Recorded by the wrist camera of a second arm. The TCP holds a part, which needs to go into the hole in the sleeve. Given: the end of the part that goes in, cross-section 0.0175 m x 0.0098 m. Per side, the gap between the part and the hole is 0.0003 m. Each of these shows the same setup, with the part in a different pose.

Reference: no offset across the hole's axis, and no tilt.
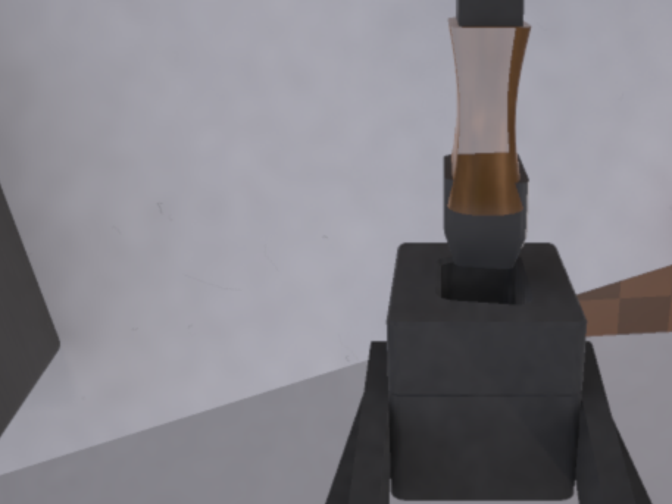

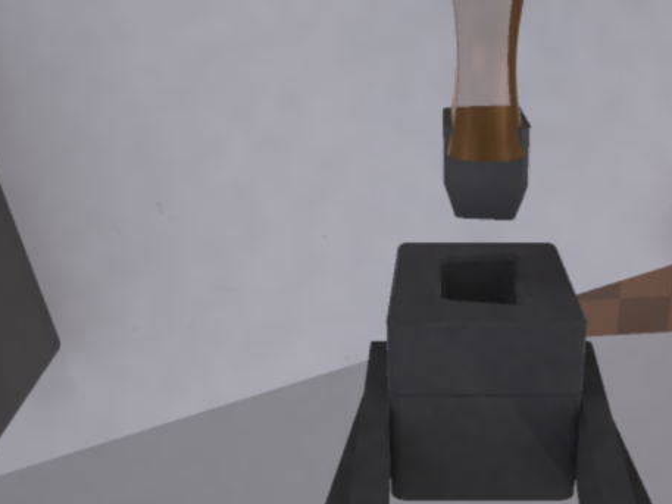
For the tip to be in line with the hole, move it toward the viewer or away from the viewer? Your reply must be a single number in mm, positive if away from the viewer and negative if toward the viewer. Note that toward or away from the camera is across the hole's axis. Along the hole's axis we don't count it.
0.2
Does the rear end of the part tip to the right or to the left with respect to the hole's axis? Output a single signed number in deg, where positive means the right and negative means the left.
0
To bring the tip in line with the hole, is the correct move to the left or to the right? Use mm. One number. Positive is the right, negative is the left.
0.0

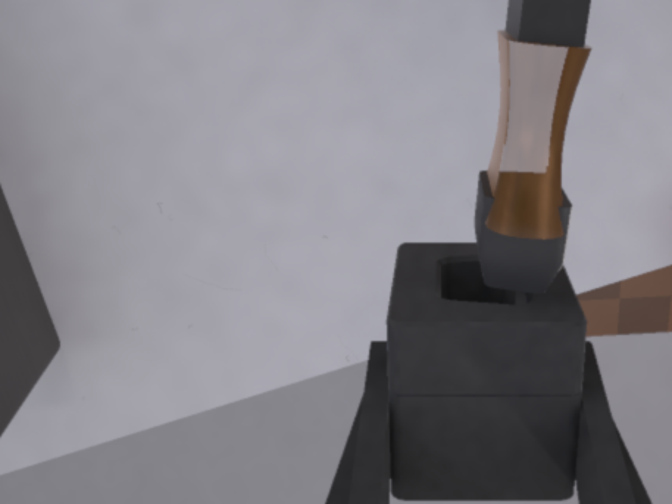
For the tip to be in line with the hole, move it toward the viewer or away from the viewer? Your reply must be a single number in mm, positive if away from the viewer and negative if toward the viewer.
4.0
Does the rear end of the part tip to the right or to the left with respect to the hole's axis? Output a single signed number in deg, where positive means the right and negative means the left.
5
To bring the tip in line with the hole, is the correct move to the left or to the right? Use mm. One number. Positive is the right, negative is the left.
-3.7
